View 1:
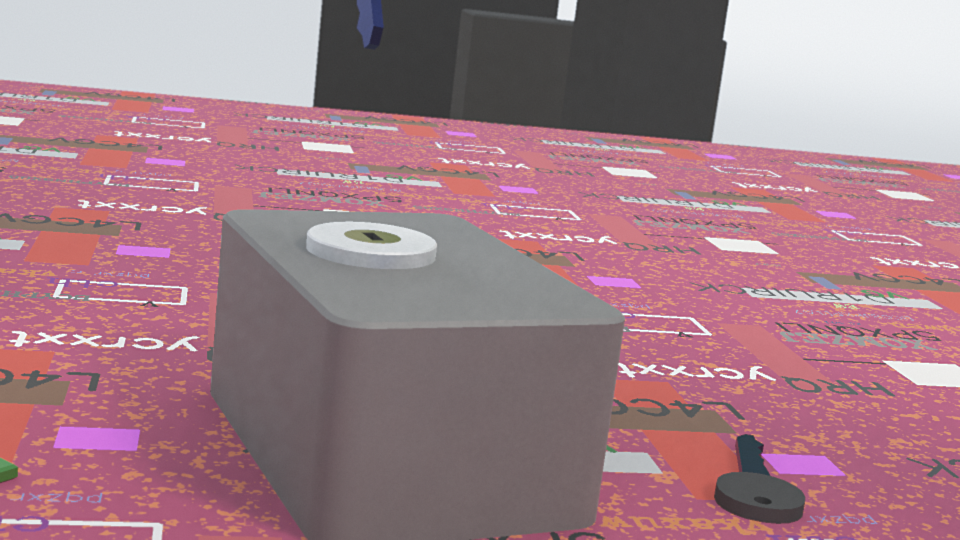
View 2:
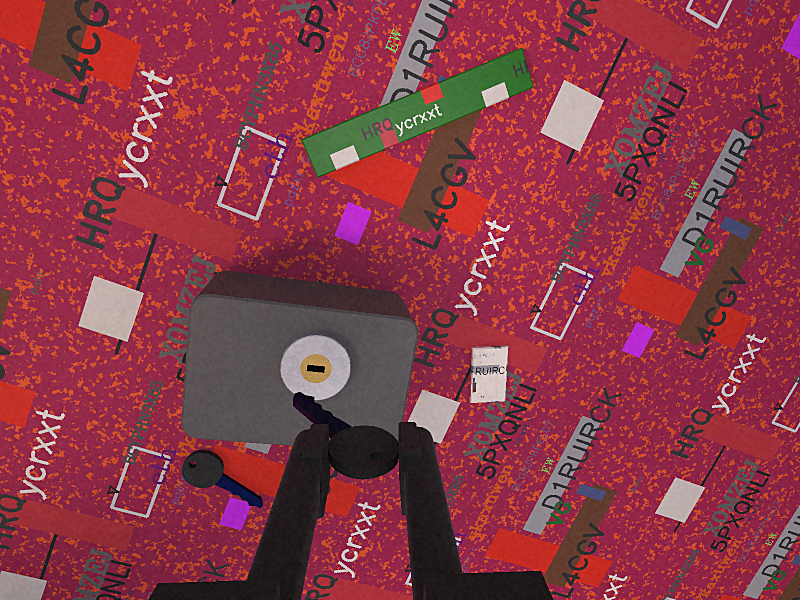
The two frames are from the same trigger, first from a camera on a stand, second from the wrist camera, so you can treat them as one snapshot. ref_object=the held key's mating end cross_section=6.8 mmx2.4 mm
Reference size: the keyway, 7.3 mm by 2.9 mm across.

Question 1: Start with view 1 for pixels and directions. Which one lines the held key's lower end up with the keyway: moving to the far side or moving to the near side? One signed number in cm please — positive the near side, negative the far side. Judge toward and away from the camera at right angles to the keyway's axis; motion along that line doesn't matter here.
-0.9
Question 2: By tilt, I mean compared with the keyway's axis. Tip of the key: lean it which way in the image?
Left
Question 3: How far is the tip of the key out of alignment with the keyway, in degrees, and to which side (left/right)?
10 degrees, right
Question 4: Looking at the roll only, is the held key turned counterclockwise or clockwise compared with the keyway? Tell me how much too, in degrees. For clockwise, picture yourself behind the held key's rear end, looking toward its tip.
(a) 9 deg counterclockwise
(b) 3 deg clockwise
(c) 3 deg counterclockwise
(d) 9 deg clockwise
a
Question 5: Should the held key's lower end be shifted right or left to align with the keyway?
Right
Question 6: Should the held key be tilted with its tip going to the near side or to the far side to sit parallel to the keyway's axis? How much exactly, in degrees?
31 deg to the far side
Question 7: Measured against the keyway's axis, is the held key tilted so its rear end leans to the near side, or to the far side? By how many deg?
31 deg to the far side
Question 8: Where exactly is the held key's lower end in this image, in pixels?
(371, 46)
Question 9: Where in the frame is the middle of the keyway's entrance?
(372, 236)
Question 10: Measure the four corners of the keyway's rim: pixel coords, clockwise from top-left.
(361, 232), (373, 232), (384, 240), (372, 240)
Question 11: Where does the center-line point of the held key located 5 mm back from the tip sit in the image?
(369, 25)
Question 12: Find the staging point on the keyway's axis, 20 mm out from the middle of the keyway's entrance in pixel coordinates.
(381, 147)
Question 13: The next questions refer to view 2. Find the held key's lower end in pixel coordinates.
(297, 395)
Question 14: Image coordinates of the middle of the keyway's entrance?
(315, 368)
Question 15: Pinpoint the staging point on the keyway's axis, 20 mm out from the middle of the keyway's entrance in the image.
(315, 388)
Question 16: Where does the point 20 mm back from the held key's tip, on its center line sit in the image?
(330, 423)
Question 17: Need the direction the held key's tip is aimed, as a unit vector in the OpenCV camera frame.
[-0.64, -0.30, 0.71]
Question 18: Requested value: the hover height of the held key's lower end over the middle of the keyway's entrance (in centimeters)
4.2
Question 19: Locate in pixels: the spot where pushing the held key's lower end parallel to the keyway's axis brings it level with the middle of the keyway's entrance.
(301, 351)
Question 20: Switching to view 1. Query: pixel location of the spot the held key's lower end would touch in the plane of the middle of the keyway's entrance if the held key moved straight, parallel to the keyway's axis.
(353, 243)
